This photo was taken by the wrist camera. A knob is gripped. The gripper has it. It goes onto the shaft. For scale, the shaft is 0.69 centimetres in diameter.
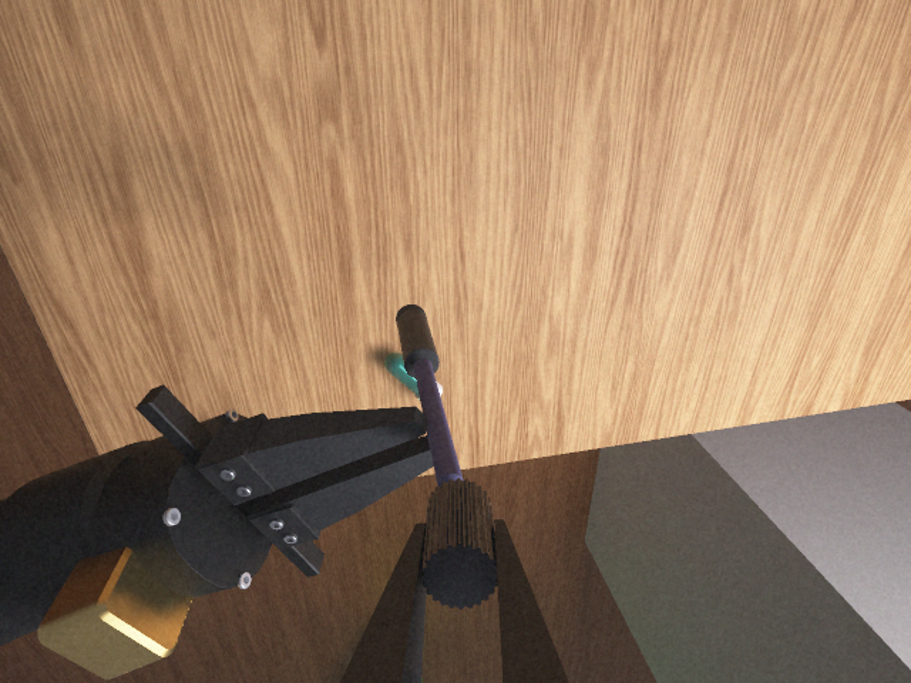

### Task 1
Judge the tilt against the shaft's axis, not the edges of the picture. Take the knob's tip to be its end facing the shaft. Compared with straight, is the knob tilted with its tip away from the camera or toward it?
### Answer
It's tilted with its tip away from the camera.
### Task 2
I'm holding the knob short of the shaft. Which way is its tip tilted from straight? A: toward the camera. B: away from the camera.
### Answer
B
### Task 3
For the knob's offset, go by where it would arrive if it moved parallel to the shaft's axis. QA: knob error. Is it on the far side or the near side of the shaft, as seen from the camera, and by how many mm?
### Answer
Near side, 5.0 mm
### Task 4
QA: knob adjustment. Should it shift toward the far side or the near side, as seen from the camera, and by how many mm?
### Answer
Far side, 5.0 mm
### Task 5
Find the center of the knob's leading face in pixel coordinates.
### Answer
(459, 506)
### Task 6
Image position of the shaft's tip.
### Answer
(451, 488)
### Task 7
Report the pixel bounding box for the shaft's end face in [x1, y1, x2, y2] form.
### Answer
[444, 482, 459, 494]
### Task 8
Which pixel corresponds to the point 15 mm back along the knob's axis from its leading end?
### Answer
(459, 548)
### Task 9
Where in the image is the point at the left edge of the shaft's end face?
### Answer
(444, 490)
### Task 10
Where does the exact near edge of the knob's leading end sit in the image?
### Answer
(454, 480)
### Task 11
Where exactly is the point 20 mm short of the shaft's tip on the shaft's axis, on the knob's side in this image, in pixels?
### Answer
(466, 549)
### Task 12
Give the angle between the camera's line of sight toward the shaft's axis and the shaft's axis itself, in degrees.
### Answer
42.8
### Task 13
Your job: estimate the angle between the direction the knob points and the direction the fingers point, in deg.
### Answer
11.1
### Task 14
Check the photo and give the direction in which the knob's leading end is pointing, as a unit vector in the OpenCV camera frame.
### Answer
[0.00, -0.27, 0.96]
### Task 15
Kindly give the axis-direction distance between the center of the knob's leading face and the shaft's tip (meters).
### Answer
0.0119
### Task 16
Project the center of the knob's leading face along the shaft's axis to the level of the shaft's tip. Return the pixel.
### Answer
(451, 472)
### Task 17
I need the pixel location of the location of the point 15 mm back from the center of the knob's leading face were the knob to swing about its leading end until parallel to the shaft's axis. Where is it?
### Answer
(472, 557)
